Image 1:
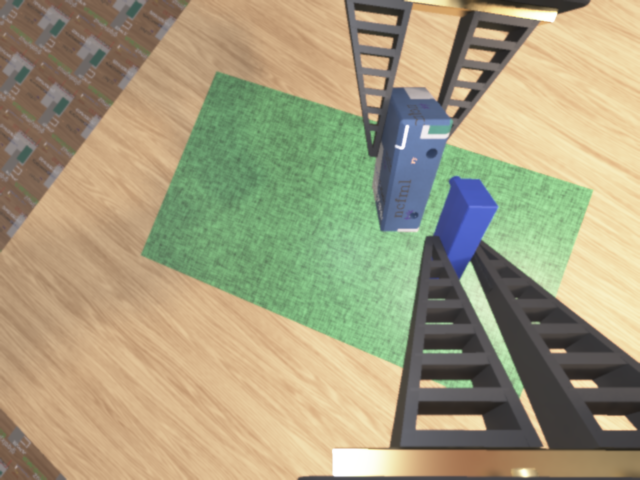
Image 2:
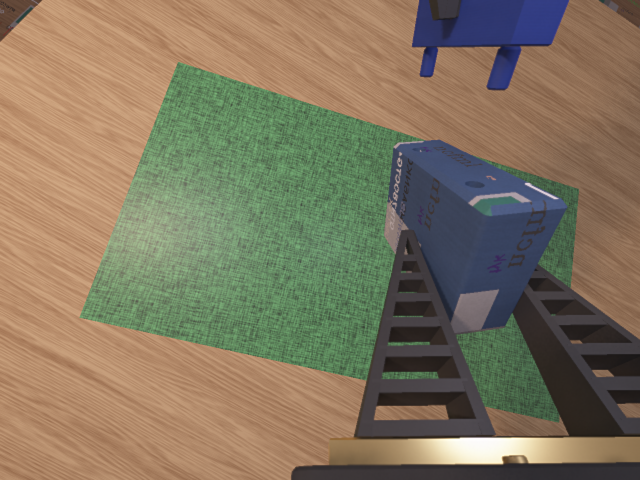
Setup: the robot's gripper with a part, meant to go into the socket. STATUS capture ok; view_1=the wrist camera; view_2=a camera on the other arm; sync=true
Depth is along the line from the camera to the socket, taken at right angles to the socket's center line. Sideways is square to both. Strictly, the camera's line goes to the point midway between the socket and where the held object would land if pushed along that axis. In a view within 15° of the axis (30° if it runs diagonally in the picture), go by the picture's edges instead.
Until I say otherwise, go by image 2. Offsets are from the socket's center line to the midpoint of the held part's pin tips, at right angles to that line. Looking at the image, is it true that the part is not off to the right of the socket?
Yes
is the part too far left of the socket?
yes
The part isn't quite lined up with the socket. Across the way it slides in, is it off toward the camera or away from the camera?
toward
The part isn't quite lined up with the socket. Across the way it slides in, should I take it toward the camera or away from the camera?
away
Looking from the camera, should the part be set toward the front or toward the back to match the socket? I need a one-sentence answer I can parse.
It should be set toward the back.
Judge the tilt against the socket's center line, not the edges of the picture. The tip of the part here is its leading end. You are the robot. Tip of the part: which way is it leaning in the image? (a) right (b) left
b
